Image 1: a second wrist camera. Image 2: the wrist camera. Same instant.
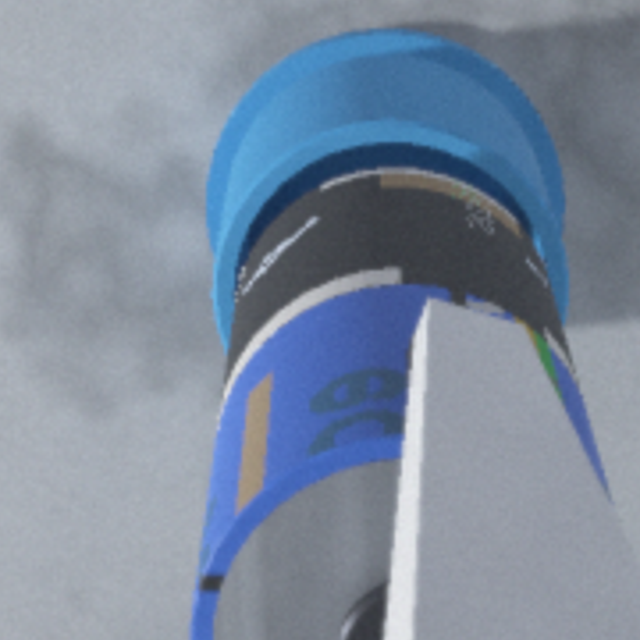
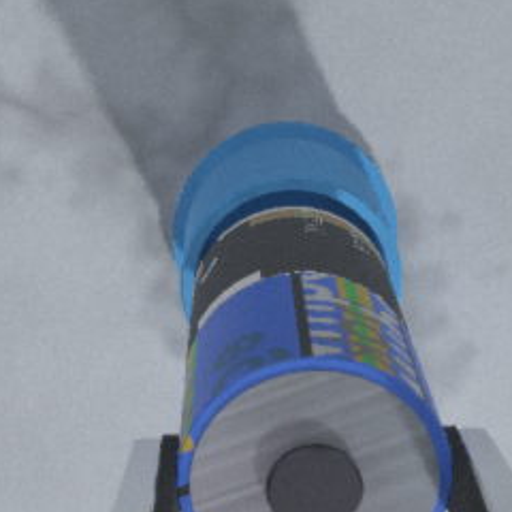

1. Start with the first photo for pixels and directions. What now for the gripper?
It's lined up and straight, so push it straight in.

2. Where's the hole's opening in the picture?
(390, 292)

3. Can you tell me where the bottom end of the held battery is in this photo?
(394, 319)

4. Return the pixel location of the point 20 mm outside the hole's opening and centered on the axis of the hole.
(397, 388)

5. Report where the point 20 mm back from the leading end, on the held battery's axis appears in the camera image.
(401, 423)

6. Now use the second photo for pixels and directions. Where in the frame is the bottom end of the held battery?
(291, 303)

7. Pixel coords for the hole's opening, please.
(290, 286)

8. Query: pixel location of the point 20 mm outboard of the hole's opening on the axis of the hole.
(297, 341)

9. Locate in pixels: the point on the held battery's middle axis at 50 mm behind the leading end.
(314, 485)

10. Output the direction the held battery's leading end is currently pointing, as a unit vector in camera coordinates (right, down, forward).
[0.03, -0.45, 0.89]

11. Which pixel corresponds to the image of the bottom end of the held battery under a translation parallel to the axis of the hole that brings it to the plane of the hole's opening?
(288, 286)

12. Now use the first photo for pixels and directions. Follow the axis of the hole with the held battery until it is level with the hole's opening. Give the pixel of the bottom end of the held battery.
(392, 290)
